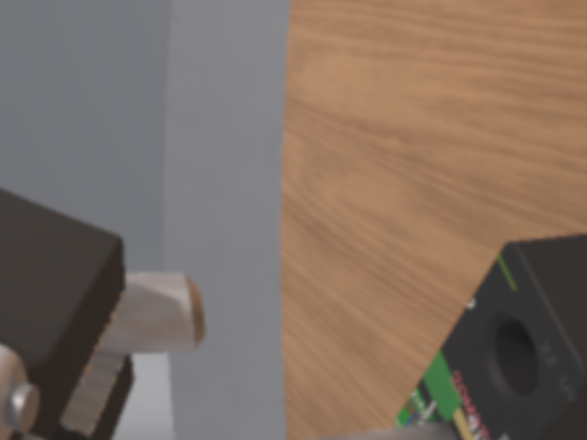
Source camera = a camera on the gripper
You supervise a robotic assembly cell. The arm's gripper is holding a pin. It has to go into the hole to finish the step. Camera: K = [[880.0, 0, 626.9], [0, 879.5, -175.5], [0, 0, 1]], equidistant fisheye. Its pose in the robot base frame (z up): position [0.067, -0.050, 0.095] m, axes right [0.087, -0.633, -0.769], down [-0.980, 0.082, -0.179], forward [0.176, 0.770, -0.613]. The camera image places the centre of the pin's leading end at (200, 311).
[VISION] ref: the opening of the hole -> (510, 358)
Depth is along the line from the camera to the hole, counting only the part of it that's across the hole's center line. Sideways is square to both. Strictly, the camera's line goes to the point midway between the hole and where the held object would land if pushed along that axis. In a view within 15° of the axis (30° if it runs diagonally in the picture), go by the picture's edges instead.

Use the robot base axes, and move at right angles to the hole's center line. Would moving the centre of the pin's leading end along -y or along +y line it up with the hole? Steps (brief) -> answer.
Move toward the bottom of the picture ≈ 10.9 mm, along [-0.89, -0.45, 0.00]
Move to the far side ≈ -6.6 mm, along [-0.45, 0.89, 0.00]
y: 10.9 × -0.45 + -6.6 × 0.89 = -10.8 mm
Final answer: -y
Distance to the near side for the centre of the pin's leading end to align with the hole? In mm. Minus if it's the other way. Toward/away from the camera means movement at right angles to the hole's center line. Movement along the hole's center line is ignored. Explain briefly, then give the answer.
Leading end at (200, 311), hole at (510, 358)
Gap along the axis ≈ 42.5 mm
Pushed straight in, it lands at (475, 292)
Its miss has a component of 21.8 px to the far side
Scale that way ≈ 3.31 px/mm
Offset = 21.8 / 3.31 = 6.6 mm
Final answer: 6.6
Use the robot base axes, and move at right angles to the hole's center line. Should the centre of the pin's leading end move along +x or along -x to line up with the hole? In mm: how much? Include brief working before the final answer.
Move toward the bottom of the picture ≈ 10.9 mm, along [-0.89, -0.45, 0.00]
Move to the far side ≈ -6.6 mm, along [-0.45, 0.89, 0.00]
x: 10.9 × -0.89 + -6.6 × -0.45 = -6.7 mm
Final answer: 6.7 mm -x
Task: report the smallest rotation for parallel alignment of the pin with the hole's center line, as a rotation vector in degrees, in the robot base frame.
[4, 4, 0]
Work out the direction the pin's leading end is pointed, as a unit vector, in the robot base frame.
[0.07, -0.07, -1.00]
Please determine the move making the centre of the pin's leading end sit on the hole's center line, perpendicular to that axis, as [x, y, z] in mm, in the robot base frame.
[-6.8, -10.8, 0.0]
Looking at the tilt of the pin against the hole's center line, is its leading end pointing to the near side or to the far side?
Near side
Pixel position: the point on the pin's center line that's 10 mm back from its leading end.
(127, 313)
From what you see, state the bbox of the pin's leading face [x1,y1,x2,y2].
[195, 284, 205, 337]
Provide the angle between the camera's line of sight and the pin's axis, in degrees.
84
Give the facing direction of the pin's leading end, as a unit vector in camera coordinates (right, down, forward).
[0.82, 0.10, 0.57]
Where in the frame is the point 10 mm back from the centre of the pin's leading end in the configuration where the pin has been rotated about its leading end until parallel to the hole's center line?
(127, 311)
